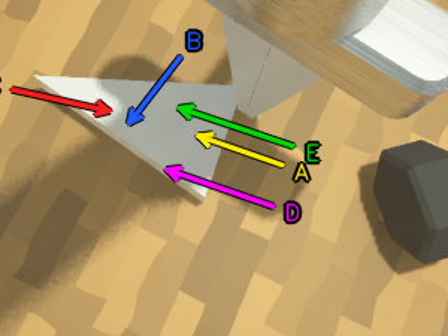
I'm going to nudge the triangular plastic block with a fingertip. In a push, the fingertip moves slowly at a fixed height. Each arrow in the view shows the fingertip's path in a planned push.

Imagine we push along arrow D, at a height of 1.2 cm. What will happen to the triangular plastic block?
It slides, and turns clockwise by about 25° (seen from above).
